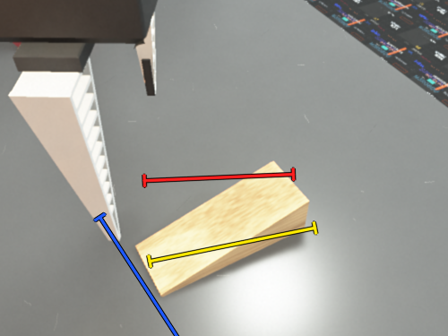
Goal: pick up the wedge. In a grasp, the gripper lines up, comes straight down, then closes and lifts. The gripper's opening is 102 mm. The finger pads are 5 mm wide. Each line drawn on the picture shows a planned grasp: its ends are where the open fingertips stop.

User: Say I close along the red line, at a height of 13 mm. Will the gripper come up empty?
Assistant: Yes
